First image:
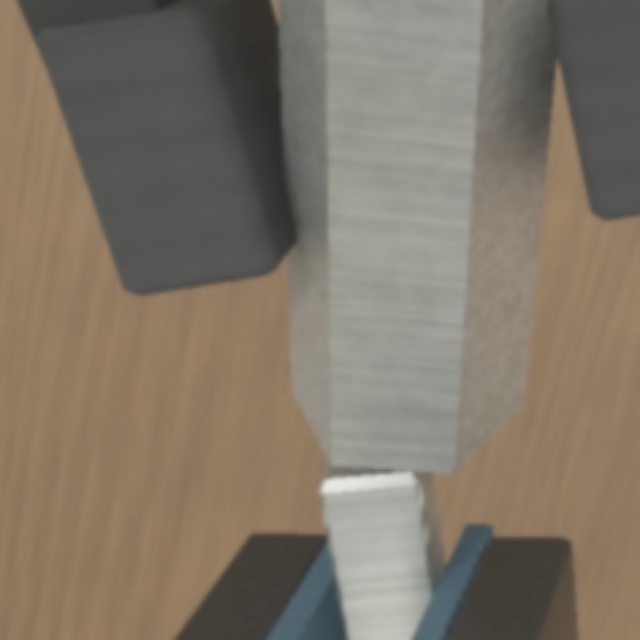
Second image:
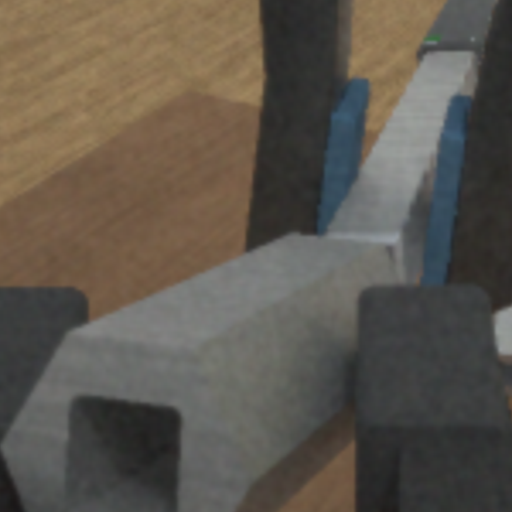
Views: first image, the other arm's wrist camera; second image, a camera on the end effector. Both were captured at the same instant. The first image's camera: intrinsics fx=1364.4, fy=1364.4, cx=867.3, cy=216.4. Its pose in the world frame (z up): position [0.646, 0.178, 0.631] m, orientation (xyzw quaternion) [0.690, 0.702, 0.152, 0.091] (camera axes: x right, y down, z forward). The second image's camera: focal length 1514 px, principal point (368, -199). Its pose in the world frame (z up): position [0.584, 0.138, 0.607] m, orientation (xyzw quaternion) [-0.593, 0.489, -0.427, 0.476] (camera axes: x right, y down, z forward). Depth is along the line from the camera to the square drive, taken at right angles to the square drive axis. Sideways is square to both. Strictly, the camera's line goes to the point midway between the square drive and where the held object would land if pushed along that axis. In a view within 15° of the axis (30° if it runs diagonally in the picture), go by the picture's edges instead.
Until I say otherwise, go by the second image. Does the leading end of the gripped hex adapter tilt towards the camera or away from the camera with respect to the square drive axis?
away
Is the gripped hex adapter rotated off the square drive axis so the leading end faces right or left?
right
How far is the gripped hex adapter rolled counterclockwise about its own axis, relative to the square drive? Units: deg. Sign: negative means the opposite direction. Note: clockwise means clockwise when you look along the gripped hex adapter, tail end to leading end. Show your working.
Across its leading end, its midline runs from (330, 412) to (337, 237)
Matched to the square drive, that would run from (336, 413) to (331, 237)
So it's rolled about 4° clockwise
Final answer: -4
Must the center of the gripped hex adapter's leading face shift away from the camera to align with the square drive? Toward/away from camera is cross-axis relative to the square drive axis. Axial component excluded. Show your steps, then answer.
The second image: leading end at (334, 324), square drive at (362, 277)
The first image: leading end at (409, 401), square drive at (373, 451)
Let g be the gap along the axis, d the offset away from the second image's camera, and s the offset to the right in the second image
s ≈ -0.5 mm
In the second image it looks 4.1 mm out along the axis: 0.36 g + 0.93 d + 0.01 s = 4.1
In the first image it looks 2.8 mm out along the axis: 0.81 g + 0.46 d + 0.37 s = 2.8
Solving: g = 1.5 mm, d = 3.8 mm
Final answer: no
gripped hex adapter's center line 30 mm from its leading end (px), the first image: (422, 11)
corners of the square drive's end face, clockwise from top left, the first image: (336, 430), (418, 423), (412, 472), (325, 480)
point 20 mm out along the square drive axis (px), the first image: (330, 180)
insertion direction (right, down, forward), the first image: [-0.04, 0.88, 0.47]
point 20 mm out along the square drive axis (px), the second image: (314, 383)
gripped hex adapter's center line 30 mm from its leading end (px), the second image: (169, 433)
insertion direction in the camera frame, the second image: [0.15, -0.03, 0.99]
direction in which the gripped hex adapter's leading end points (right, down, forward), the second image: [0.30, 0.12, 0.95]
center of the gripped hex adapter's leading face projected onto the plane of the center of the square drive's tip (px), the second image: (337, 316)
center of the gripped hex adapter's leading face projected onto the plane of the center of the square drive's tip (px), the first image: (412, 420)
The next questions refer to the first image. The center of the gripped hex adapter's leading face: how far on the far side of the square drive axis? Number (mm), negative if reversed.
2.7
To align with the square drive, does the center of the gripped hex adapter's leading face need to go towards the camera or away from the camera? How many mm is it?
towards, 2.7 mm
